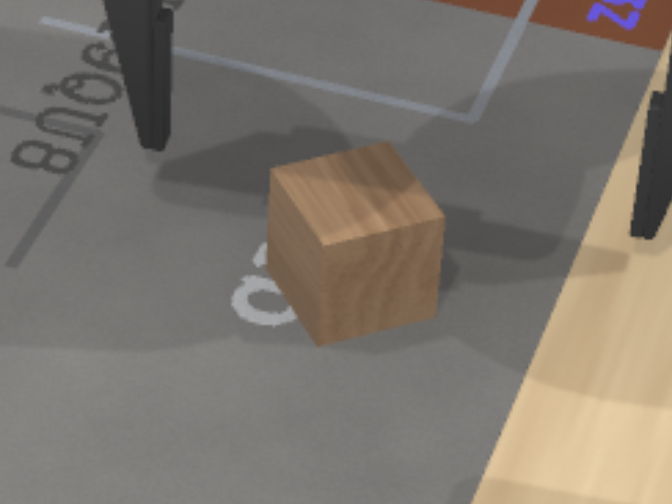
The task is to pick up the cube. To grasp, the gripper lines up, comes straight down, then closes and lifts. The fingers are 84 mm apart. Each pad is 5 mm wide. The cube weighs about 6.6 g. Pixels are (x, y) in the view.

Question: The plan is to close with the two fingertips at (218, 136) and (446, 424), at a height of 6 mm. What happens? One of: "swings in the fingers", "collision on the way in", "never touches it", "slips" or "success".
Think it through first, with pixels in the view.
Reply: Way in: clear.
The fingers overlap it by 16 mm from their tips.
Width at the pads: 22 mm
Once gripped, the pads press on it head-on.
Weight: about 6.6 g
Center of mass: (353, 243), 5 mm horizontally from the middle of where it's gripped
The pads can hold that.
Answer: success
